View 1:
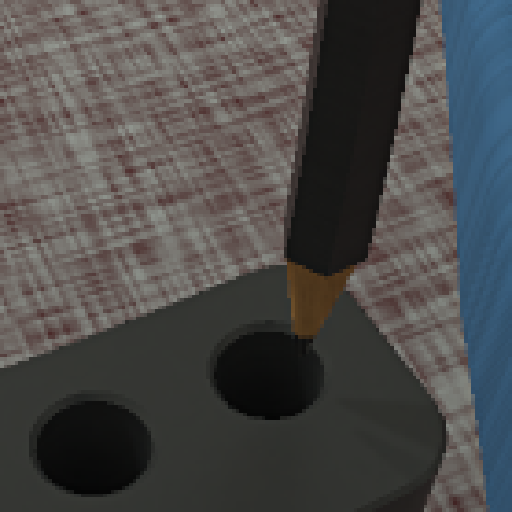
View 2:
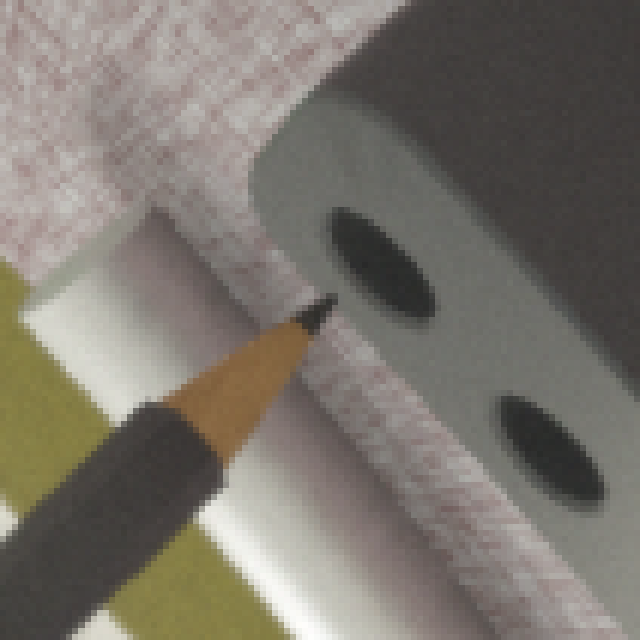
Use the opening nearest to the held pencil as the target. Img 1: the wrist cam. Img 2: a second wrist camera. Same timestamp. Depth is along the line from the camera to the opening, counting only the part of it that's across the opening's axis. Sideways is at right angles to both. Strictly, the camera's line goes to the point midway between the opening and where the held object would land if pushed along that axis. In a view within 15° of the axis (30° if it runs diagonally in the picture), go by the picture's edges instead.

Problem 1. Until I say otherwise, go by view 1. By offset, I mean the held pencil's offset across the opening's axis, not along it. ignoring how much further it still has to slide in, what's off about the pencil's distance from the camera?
it's too close
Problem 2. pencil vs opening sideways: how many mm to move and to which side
2.7 mm, left
